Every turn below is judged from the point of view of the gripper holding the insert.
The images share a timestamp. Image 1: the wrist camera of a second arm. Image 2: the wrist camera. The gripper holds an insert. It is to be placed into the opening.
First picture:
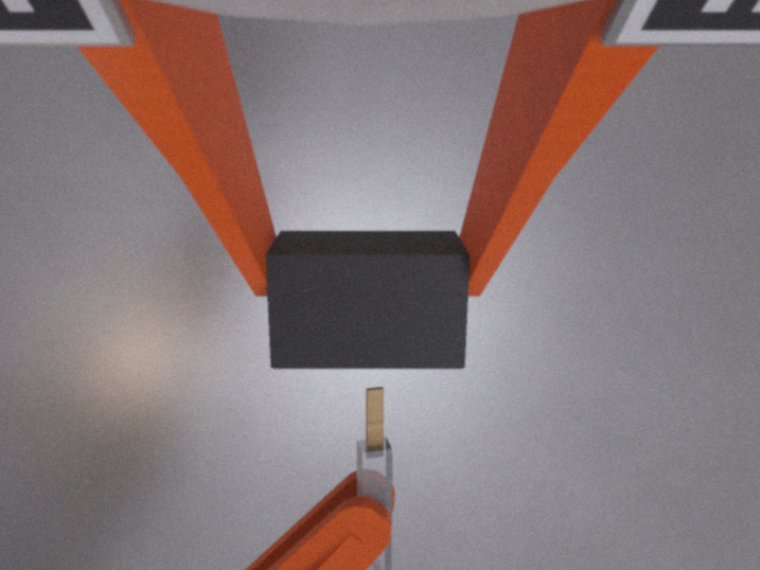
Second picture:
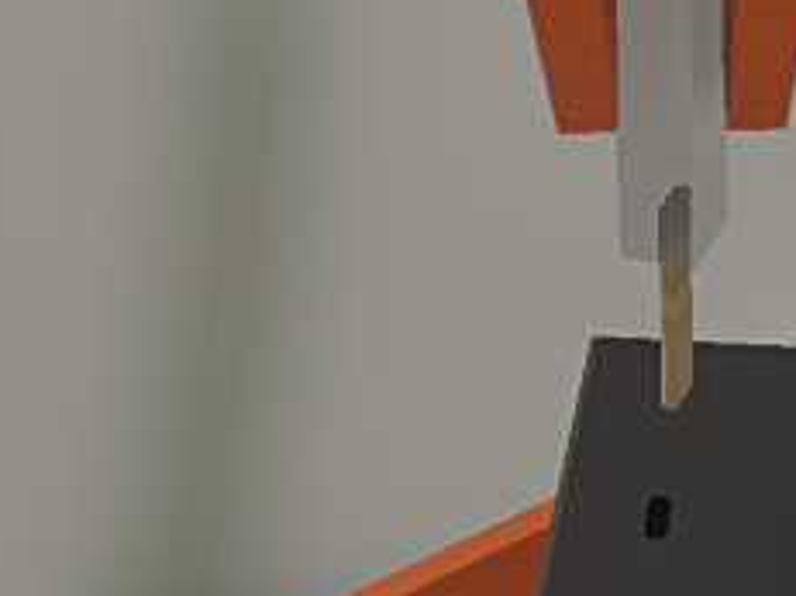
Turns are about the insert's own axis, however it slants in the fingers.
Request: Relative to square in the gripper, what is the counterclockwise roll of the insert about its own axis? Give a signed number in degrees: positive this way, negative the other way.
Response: -21
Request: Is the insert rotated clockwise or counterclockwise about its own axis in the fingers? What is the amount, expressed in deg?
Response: Clockwise, 21 degrees
